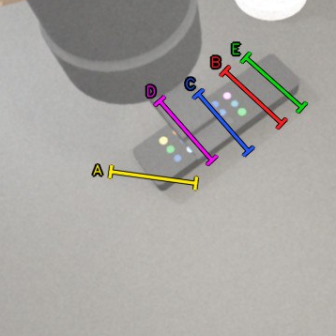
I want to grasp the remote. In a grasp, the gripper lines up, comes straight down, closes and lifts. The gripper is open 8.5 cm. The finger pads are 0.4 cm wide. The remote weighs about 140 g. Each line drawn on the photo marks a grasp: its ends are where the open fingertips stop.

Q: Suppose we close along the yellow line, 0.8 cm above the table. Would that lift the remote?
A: No
